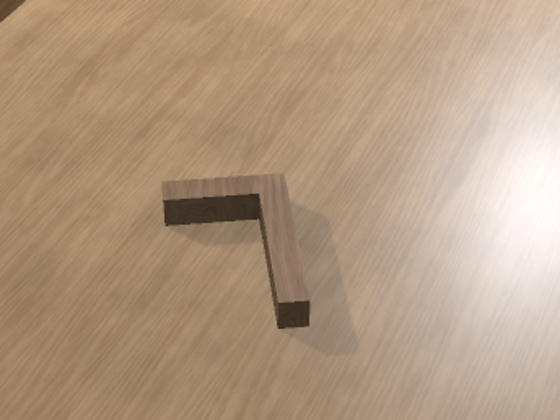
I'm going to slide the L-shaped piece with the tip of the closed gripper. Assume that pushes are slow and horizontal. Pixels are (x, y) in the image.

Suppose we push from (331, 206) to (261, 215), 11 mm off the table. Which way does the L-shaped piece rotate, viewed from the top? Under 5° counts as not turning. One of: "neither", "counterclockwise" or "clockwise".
counterclockwise

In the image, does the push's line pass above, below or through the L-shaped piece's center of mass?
Above it

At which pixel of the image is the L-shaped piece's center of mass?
(256, 230)

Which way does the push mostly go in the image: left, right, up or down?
left
